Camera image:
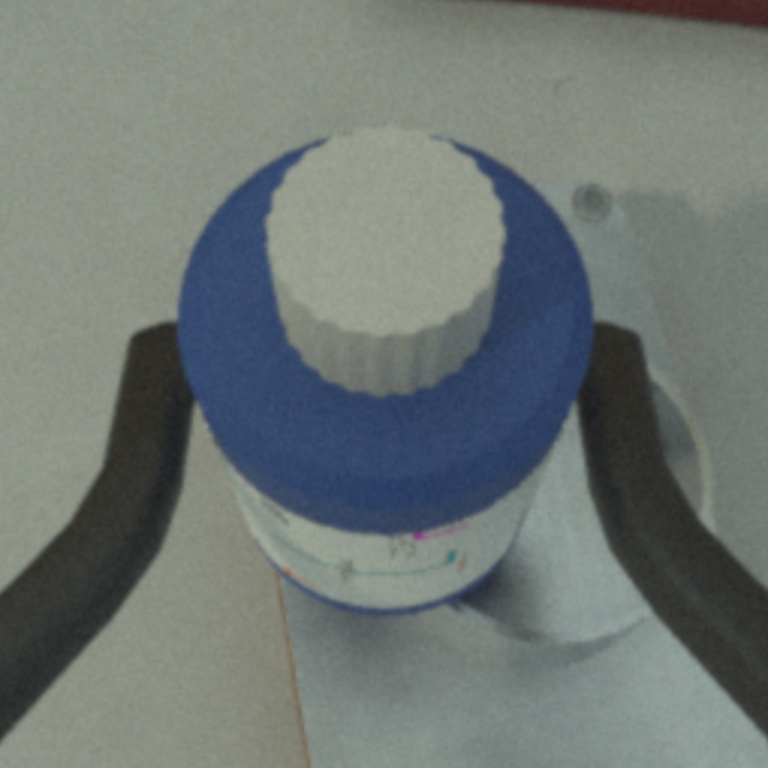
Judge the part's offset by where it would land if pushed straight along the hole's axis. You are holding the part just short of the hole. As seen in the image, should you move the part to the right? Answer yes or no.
Yes
